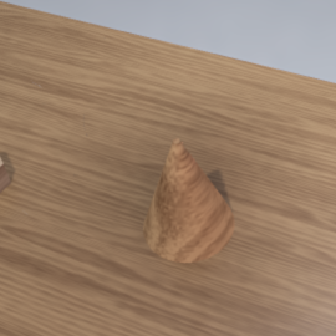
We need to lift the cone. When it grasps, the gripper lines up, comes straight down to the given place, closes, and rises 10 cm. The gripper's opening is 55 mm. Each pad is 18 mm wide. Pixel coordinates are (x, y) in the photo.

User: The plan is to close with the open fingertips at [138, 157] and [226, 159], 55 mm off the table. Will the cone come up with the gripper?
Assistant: Yes
